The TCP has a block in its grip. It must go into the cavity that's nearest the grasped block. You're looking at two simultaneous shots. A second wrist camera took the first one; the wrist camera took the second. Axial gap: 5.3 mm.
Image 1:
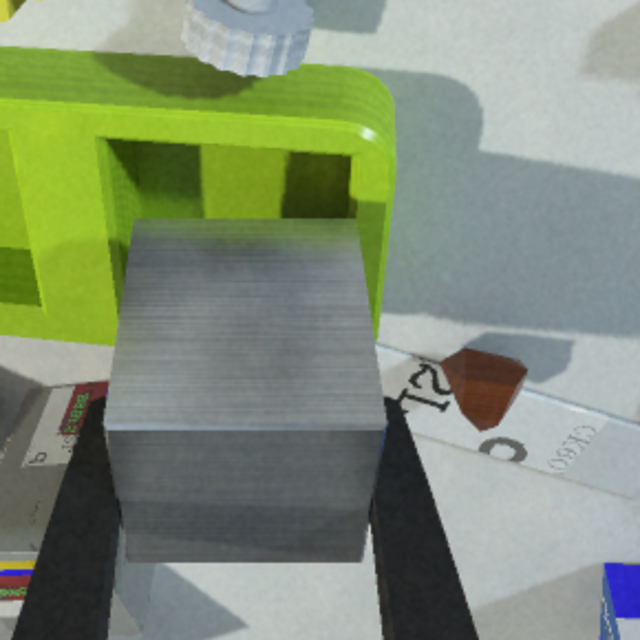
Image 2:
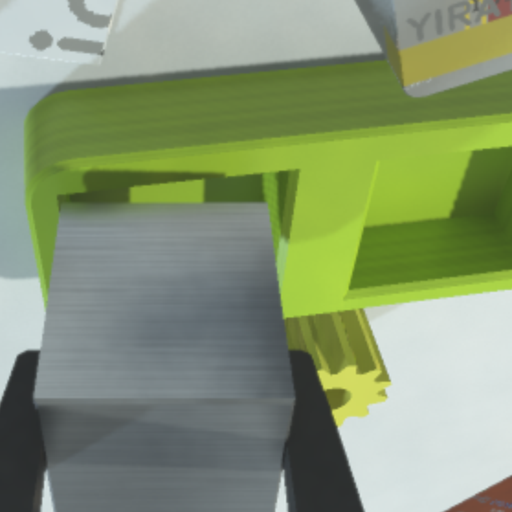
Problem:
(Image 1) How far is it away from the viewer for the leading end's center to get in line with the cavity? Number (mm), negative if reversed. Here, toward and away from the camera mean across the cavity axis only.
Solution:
-3.7
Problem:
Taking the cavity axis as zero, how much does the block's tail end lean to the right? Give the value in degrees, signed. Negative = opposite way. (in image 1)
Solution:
+8
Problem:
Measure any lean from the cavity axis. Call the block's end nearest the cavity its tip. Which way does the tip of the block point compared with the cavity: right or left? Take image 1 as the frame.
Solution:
Left
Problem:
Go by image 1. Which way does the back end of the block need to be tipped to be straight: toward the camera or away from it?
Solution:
The back end needs to be tipped toward the camera.
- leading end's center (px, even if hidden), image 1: [245, 291]
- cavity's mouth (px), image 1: [228, 247]
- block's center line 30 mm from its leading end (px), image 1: [245, 457]
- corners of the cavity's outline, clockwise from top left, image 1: [103, 143], [352, 160], [338, 340], [125, 320]
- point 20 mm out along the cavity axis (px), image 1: [207, 336]
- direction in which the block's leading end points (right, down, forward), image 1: [0.00, -0.62, 0.78]
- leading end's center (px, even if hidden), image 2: [164, 268]
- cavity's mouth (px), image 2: [179, 257]
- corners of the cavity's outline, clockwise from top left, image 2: [65, 199], [291, 175], [272, 305], [83, 328]
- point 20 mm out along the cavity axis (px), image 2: [197, 353]
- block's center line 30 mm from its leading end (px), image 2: [164, 426]
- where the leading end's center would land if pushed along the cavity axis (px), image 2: [160, 245]
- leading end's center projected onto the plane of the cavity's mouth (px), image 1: [249, 269]
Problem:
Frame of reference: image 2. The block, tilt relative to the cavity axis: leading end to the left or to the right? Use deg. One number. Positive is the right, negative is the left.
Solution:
+7
